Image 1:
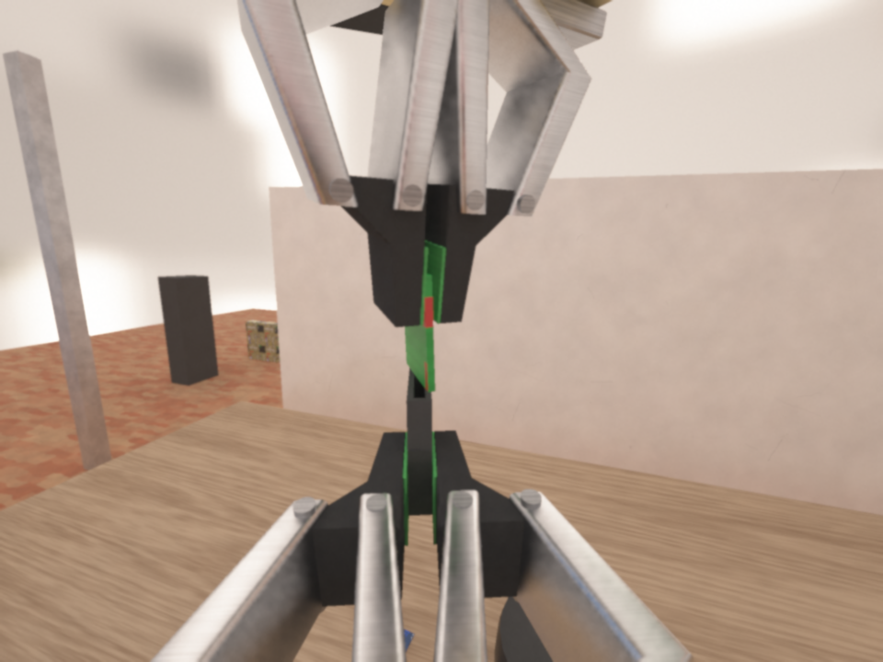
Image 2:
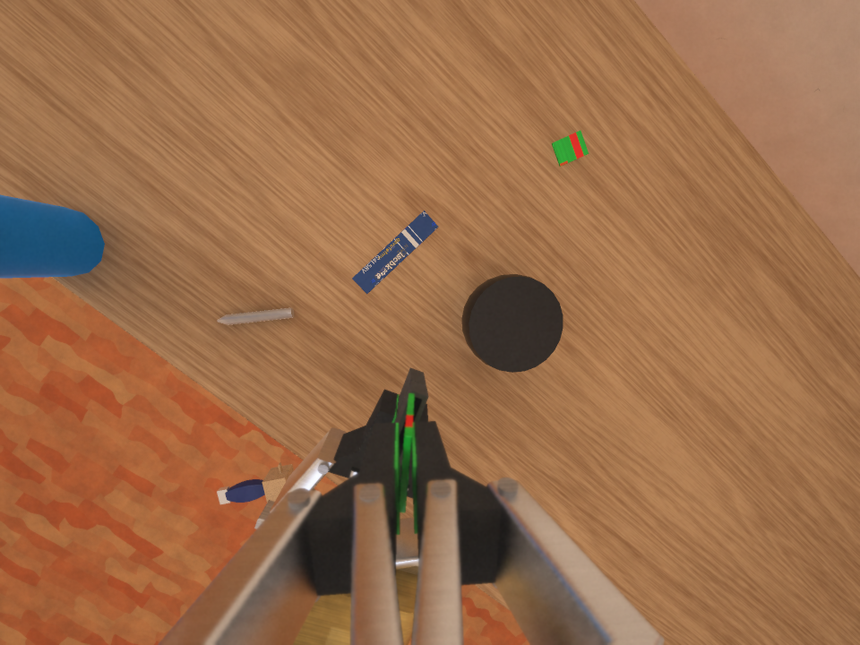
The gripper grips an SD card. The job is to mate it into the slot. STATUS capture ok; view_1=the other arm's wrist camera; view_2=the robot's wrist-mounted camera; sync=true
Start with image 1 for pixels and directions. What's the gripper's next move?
Swing the SD card's back end 3.8° farther from the camera, pivoting on its leading end. Roll it 16.2° clockwise, as seen from its back end. Move the SD card 2.4 mm closer to the camera. Then slide it straight in.
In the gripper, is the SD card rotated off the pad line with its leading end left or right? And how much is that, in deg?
3.0° right
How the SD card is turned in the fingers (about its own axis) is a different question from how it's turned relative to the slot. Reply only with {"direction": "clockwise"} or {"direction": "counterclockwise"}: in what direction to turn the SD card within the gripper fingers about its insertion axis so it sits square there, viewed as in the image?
{"direction": "counterclockwise"}
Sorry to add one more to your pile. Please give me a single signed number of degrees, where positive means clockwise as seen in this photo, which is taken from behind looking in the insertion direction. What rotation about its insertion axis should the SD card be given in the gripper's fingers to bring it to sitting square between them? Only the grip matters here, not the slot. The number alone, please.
-5.4
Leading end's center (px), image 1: [419, 376]
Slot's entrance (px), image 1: [419, 381]
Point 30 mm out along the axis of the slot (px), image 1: [418, 280]
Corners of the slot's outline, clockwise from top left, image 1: [414, 368], [424, 368], [425, 397], [413, 398]
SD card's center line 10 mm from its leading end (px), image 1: [418, 345]
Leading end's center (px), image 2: [409, 423]
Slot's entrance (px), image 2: [406, 428]
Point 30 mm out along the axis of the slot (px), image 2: [407, 472]
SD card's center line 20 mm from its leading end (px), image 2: [406, 452]
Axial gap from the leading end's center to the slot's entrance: 0.8 mm
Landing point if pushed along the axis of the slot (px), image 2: [409, 422]
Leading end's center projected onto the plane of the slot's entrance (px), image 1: [419, 379]
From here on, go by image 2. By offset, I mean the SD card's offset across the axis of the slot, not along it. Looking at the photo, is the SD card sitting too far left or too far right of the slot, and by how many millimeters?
Too far right, 1.0 mm
